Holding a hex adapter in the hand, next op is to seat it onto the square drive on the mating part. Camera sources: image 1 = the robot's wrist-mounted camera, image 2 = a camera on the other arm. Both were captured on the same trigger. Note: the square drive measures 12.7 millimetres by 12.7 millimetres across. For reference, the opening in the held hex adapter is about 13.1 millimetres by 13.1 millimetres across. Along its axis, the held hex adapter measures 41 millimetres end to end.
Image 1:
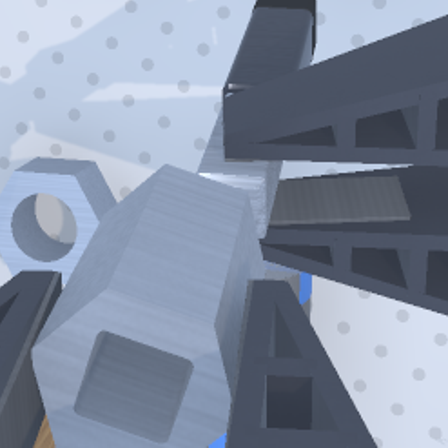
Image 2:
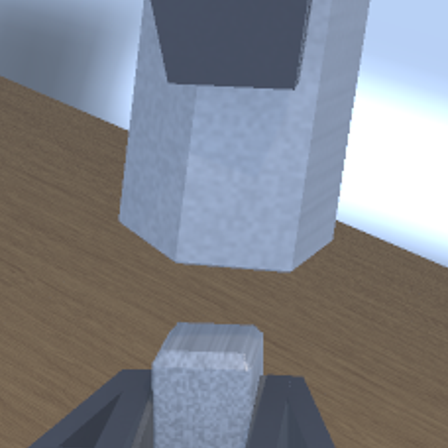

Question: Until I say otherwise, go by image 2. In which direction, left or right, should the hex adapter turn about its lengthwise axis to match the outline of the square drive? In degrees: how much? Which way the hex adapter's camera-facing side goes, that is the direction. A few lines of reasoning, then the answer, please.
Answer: Across its leading end, its midline runs from [146, 209] to [312, 257]
Matched to the square drive, that would run from [135, 217] to [319, 248]
So it's rolled about 17° left
So: 17° right
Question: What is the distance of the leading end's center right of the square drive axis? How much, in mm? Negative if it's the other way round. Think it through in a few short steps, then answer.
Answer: Leading end at [226, 232], square drive at [209, 337]
Gap along the axis ≈ 12.5 mm
Pushed straight on, it lands at [227, 322]
Its miss has a component of 17.6 px right
Scale that way ≈ 7.62 px/mm
Offset = 17.6 / 7.62 = 2.3 mm
So: 2.3
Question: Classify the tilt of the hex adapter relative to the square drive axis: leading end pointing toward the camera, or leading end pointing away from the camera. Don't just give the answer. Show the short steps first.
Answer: If it were straight, the hex adapter would be seen about 73° from end-on
It's seen about 70° from end-on
Its tail end leans 73 - 70 = 3° toward the camera, so its leading end points away from the camera
So: away
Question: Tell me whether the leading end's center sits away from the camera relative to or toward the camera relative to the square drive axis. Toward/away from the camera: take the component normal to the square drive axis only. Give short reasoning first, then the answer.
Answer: Image 2: leading end at [226, 232], square drive at [209, 337]
Image 1: leading end at [185, 241], square drive at [229, 210]
Let g be the gap along the axis, d the offset away from image 2's camera, and s the offset to the right in image 2
s ≈ 2.3 mm
In image 2 it looks 13.4 mm out along the axis: 0.93 g + 0.37 d = 13.4
In image 1 it looks -5.5 mm across the axis (right is positive): -0.91 d - 0.42 s = -5.5
Solving: g = 12.4 mm, d = 5.0 mm
So: away
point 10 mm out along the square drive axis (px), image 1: [219, 243]
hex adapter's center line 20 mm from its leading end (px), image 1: [163, 303]
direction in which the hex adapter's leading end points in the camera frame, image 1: [0.09, -0.23, 0.97]
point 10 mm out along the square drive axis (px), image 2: [209, 262]
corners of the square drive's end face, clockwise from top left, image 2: [177, 321], [255, 324], [244, 354], [161, 351]
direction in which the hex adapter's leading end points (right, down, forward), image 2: [-0.14, 0.97, 0.21]
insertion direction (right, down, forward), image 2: [-0.01, 0.99, 0.15]
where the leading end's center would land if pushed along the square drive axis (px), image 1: [199, 201]
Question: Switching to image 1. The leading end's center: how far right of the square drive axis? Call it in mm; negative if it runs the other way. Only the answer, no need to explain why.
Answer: -5.5
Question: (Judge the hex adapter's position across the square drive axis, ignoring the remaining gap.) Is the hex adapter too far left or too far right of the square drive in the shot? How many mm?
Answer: Left, 5.5 mm
